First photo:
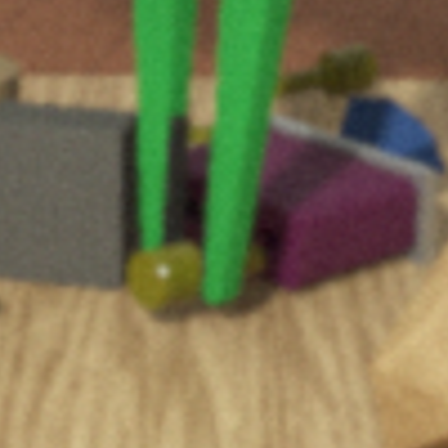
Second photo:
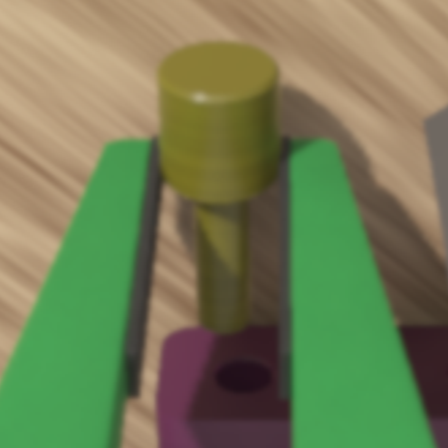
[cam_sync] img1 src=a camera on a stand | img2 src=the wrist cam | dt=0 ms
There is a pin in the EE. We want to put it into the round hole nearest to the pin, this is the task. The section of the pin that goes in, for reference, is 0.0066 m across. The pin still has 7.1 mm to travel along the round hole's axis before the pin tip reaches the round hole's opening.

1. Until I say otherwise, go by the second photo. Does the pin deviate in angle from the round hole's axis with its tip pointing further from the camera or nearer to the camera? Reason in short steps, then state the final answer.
If it were straight, the pin would be seen about 57° from end-on
It's seen about 53° from end-on
Its tail end leans 57 - 53 = 4° nearer to the camera, so its tip points further from the camera
So: further
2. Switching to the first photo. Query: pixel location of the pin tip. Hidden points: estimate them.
(254, 258)
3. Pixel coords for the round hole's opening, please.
(270, 240)
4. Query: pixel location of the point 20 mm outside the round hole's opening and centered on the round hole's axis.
(207, 259)
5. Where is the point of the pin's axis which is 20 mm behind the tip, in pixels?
(191, 271)
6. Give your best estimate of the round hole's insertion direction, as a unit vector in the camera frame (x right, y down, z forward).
[0.75, -0.17, 0.64]
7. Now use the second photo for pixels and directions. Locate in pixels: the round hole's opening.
(244, 374)
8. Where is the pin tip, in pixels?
(223, 316)
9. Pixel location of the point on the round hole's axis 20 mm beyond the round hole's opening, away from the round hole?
(240, 232)
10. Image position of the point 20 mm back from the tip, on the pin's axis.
(220, 175)
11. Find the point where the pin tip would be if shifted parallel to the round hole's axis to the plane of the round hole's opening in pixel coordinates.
(225, 365)
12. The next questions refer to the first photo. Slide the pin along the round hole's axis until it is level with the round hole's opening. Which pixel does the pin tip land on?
(276, 251)
